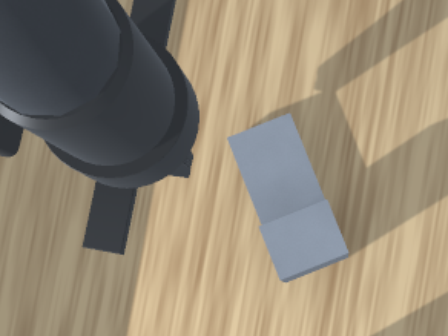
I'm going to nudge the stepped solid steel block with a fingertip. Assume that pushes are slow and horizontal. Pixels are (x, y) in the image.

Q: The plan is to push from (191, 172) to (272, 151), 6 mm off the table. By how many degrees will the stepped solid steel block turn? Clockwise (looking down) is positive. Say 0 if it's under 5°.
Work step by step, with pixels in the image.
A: In the image, it goes mostly right.
The center of mass is at (295, 218).
The push's line passes above the center of mass.
Pushing right, above the center of mass, turns it clockwise.
Answer: 26
